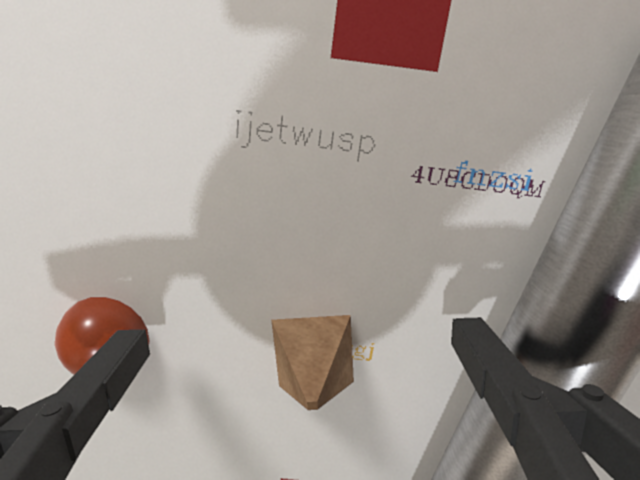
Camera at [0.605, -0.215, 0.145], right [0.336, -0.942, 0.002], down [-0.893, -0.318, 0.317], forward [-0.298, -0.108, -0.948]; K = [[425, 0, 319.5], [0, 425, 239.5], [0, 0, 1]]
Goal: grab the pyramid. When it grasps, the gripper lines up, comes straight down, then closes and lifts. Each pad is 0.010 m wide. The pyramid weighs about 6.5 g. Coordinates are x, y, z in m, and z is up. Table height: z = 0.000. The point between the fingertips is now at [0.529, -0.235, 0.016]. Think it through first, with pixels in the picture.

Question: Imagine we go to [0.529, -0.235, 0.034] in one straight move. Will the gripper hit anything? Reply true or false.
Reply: Path of the gripper's tip: [299, 336] to [296, 368]
Height above the table: 0.016 m to 0.034 m
Nothing is in the way.
Answer: false
